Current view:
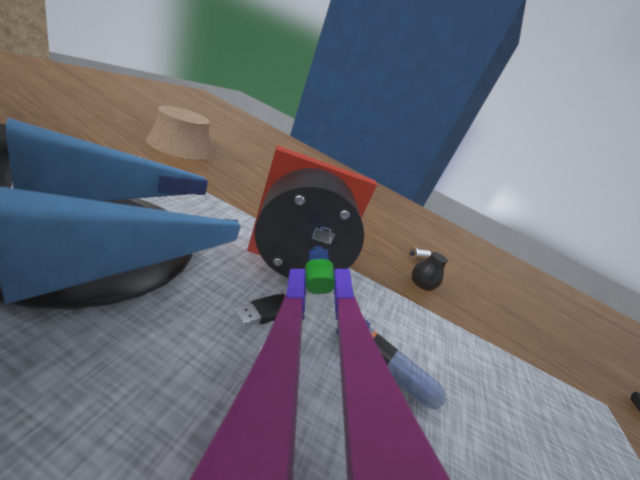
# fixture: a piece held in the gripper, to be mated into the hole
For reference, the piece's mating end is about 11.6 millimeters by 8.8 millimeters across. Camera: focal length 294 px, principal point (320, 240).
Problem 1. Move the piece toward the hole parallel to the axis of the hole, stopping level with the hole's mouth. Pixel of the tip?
(318, 246)
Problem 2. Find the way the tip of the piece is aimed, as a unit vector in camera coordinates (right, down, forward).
[-0.04, -0.49, 0.87]
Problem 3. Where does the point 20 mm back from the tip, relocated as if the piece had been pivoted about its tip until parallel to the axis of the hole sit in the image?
(318, 272)
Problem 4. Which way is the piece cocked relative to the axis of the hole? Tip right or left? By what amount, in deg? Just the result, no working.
1.2° left
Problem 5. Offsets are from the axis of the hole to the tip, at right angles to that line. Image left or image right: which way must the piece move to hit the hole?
Image right
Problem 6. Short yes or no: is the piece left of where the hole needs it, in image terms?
Yes
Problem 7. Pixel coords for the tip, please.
(318, 253)
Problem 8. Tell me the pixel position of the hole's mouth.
(323, 236)
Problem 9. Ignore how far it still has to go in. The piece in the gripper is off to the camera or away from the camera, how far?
Away from the camera, 7.9 mm.
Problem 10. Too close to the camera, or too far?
Too far.
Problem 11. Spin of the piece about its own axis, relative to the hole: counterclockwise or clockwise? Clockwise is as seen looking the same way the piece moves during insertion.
Counterclockwise
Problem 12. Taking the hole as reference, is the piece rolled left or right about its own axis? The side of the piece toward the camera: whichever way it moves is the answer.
Left
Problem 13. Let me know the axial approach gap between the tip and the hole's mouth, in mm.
8.6
